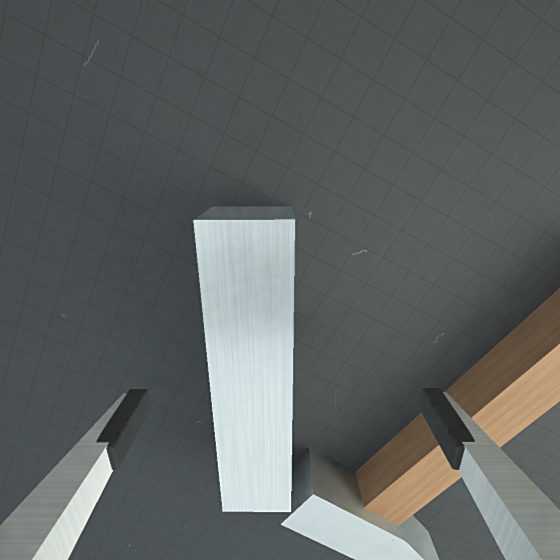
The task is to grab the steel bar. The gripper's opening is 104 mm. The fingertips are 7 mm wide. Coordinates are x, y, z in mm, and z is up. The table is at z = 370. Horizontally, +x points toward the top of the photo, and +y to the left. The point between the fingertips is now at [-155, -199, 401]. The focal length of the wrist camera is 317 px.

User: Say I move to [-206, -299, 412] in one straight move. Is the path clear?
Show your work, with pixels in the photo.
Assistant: Path of the gripper's tip: [284, 398] to [528, 516]
Height above the table: 31 mm to 42 mm
Nothing is in the way.
Answer: Yes.

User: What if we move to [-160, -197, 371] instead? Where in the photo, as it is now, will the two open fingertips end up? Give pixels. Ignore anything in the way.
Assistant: [172, 362] and [390, 361]

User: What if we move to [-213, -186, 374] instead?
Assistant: [161, 448] and [356, 448]

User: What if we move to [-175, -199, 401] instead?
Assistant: [157, 437] and [411, 437]

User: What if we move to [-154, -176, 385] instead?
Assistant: [111, 369] and [352, 368]

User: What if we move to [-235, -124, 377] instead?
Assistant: [53, 483] and [242, 483]
